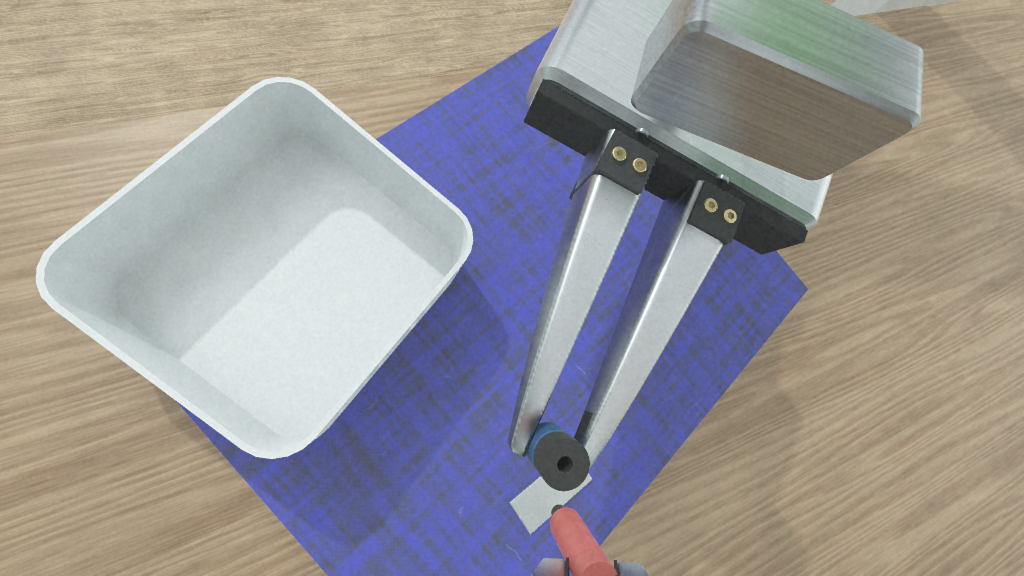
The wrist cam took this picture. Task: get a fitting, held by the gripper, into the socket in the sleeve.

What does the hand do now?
Move the fitting 3.9 mm right and 10.4 mm up in the image. Then push it straight in.
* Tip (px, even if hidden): [558, 510]
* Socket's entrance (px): [565, 464]
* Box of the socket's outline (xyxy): [557, 456, 573, 473]
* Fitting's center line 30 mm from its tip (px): [592, 571]
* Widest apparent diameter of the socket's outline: 17 px
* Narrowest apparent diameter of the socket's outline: 15 px
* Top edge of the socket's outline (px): [565, 456]
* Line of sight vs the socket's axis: 23°
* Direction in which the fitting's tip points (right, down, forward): [-0.14, 0.06, 0.99]
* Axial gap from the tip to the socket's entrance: 5.8 mm
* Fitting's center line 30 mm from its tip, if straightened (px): [597, 568]
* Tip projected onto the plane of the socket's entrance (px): [552, 502]
